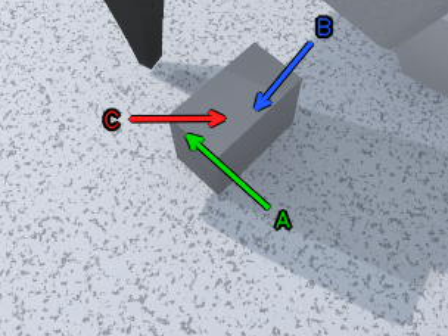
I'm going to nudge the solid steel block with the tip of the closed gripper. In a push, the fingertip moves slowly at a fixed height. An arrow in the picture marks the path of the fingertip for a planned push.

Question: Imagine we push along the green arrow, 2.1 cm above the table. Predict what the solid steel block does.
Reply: It slides, and turns clockwise by about 40° (seen from above).
